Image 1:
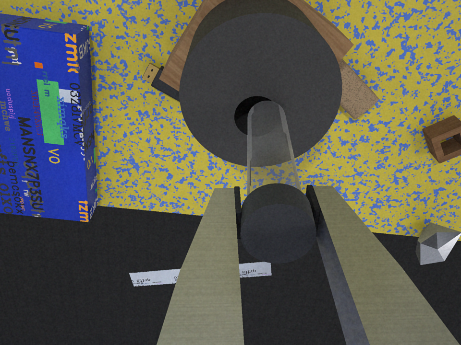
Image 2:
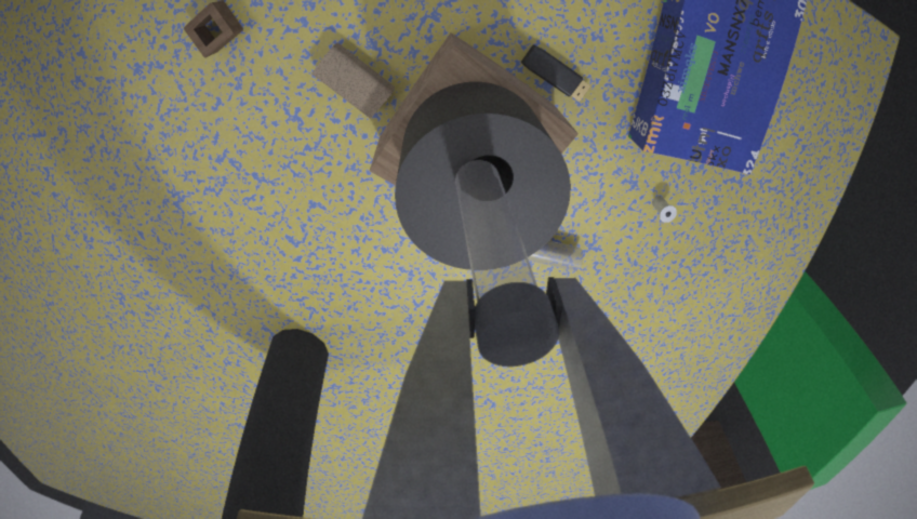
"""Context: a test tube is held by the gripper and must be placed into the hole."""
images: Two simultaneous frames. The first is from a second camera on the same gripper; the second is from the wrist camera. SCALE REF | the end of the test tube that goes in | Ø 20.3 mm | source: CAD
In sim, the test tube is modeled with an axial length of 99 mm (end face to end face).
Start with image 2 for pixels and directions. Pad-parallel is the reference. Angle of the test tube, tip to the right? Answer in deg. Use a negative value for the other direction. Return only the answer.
-4
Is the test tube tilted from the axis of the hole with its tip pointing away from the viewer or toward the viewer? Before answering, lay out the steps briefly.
Tip at (477,178)
50 mm back along its center line: (493,241)
If it were straight, that would be at (488,237)
The difference has a component of 5.9 px away from the viewer
At about 2.24 px/mm, that's 5.9 / 2.24 = 2.6 mm
Its tail end leans asin(2.6 / 50) = 3° that way, so its tip points toward the viewer
Answer: Toward
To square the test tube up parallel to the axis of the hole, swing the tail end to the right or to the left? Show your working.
Tip at (477,178)
50 mm back along its center line: (493,241)
If it were straight, that would be at (488,237)
The difference has a component of 4.1 px to the right
At about 2.69 px/mm, that's 4.1 / 2.69 = 1.5 mm
Its tail end leans asin(1.5 / 50) = 2° that way, so its tip points to the left
Answer: Left
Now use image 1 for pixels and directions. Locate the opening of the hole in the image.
(256,116)
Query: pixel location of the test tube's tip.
(266,117)
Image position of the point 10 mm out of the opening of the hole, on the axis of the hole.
(257,125)
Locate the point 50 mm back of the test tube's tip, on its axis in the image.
(270,162)
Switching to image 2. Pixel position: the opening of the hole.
(488,178)
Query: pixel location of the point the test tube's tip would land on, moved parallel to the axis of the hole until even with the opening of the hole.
(476,178)
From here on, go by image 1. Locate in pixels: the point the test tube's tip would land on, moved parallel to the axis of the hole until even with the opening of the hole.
(266,117)
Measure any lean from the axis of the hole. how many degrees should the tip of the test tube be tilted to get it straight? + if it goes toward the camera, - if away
+3°
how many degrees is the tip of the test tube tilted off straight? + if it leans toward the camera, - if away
-3°
